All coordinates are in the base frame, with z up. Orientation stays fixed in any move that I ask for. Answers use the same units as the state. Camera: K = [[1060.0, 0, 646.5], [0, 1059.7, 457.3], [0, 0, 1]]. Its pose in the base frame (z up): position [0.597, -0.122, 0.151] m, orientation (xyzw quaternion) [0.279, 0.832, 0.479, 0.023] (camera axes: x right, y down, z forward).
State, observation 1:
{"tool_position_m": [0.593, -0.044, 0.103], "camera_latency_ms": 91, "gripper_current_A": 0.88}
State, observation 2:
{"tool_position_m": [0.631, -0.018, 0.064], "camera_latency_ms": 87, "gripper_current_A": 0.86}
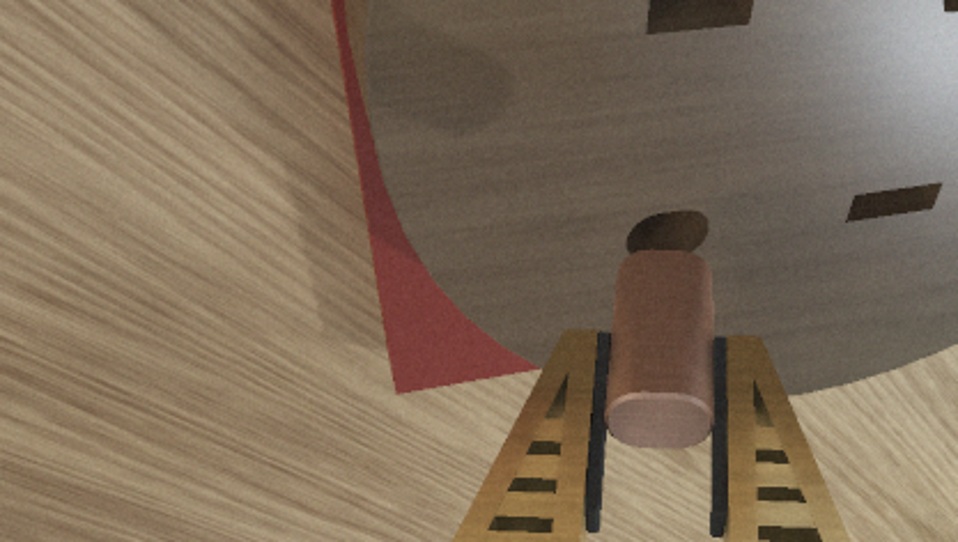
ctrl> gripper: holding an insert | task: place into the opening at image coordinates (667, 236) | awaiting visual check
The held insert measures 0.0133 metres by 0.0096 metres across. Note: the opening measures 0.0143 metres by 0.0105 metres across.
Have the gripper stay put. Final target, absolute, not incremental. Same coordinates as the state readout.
[0.631, -0.018, 0.064]

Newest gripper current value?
0.86 A

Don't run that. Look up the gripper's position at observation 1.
[0.593, -0.044, 0.103]

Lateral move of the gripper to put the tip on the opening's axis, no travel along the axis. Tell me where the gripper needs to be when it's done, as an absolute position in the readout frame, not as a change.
[0.632, -0.001, 0.063]
